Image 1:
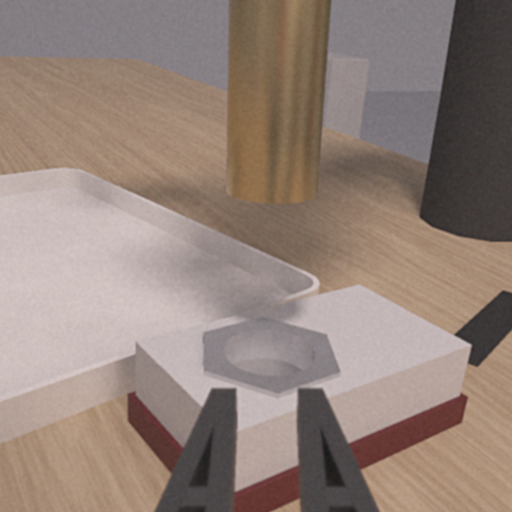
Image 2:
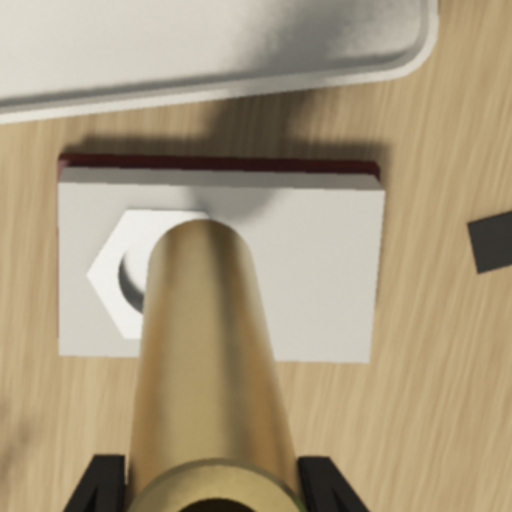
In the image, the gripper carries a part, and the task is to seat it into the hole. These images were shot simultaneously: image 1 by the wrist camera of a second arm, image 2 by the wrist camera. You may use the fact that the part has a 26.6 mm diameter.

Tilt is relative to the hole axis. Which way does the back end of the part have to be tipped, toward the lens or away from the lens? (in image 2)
Away from the lens
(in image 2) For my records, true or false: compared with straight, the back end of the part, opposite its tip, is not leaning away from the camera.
True
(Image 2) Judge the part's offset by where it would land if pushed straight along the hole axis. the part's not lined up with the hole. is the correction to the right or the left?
to the left
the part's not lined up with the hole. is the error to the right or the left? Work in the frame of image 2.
to the right
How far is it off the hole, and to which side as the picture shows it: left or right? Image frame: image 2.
9.7 mm to the right
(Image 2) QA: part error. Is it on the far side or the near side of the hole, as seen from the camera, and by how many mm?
Near side, 15.1 mm
